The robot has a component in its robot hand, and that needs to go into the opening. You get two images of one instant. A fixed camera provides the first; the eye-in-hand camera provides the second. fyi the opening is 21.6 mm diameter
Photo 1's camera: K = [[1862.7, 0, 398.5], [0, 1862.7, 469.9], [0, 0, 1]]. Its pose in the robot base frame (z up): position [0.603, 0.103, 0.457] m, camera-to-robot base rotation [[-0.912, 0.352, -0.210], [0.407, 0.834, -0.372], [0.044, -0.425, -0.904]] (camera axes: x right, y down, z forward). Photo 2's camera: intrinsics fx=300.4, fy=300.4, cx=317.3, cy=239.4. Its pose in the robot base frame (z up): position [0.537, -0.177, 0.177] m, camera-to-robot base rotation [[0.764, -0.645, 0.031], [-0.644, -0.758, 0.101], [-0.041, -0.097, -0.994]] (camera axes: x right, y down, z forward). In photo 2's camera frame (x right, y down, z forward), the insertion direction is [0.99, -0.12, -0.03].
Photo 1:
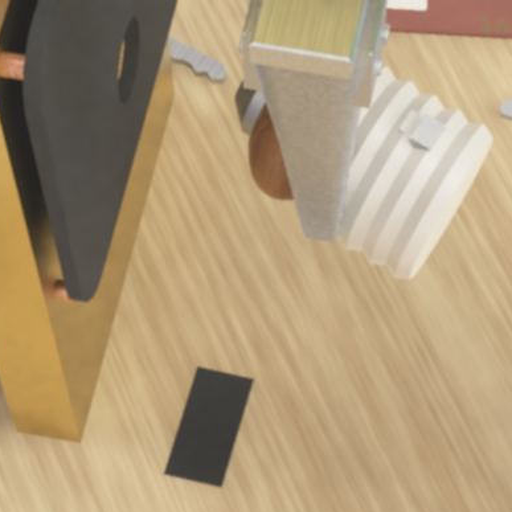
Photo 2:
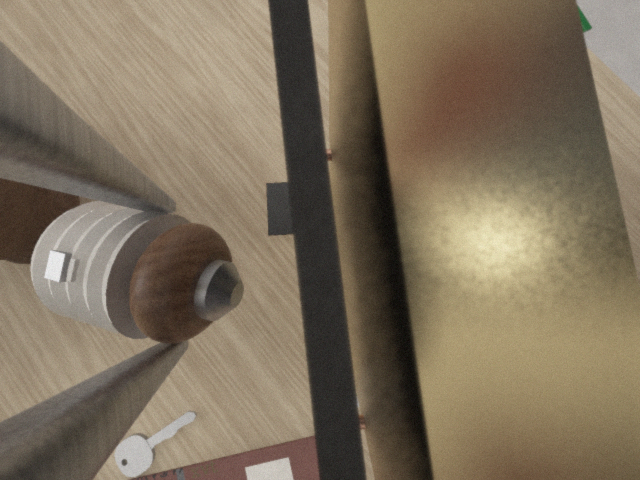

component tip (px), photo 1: x=243, y=85
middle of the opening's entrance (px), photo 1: x=129, y=61
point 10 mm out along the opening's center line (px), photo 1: x=169, y=67
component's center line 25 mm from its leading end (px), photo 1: x=330, y=136
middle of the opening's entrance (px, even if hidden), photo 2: x=322, y=282
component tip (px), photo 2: x=237, y=295
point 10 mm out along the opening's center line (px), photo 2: x=290, y=285
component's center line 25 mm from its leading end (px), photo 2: x=172, y=278
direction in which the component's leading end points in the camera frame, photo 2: [0.96, 0.19, -0.22]
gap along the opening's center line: 28.2 mm
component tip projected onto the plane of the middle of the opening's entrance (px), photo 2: x=322, y=285
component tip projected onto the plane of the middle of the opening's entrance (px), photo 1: x=131, y=66
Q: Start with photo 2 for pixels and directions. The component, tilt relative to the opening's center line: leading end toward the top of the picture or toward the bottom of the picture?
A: down
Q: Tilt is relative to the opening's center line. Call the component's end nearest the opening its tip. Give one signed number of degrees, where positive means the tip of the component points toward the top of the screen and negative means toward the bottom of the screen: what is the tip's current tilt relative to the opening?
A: -19.3
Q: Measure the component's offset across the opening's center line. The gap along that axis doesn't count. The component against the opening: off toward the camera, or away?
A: away
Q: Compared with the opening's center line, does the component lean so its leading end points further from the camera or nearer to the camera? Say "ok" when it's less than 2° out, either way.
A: nearer
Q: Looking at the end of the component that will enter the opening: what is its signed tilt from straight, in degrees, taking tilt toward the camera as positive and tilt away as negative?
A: 9.0°
